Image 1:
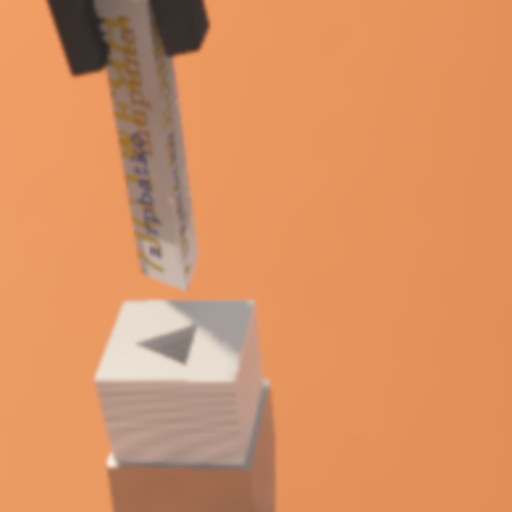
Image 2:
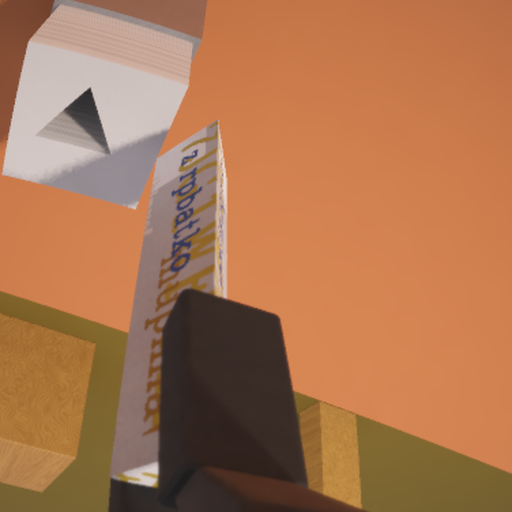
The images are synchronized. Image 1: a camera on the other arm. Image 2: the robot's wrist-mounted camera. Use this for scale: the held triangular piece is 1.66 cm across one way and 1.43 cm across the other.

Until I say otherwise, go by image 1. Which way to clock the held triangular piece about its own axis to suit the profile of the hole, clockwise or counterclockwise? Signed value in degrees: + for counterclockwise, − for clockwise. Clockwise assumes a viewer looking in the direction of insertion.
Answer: 0
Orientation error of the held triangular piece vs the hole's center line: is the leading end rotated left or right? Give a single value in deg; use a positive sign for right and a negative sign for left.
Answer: -1
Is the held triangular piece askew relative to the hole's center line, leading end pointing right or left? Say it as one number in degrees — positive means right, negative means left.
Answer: -1
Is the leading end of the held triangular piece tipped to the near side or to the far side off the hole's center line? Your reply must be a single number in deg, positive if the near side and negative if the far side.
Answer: -1
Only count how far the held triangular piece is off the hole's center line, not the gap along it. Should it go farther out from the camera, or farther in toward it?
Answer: Farther in toward the camera, 27 mm.
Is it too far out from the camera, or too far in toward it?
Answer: Too far out from the camera, 27 mm.
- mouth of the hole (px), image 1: (172, 343)
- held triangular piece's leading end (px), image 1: (175, 274)
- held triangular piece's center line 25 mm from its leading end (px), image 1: (163, 189)
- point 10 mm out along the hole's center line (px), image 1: (167, 310)
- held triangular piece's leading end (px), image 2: (200, 153)
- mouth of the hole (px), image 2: (78, 126)
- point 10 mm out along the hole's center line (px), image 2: (69, 149)
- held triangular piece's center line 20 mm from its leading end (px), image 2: (197, 208)
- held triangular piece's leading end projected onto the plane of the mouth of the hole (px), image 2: (200, 146)
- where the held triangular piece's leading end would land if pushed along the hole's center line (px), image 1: (177, 283)
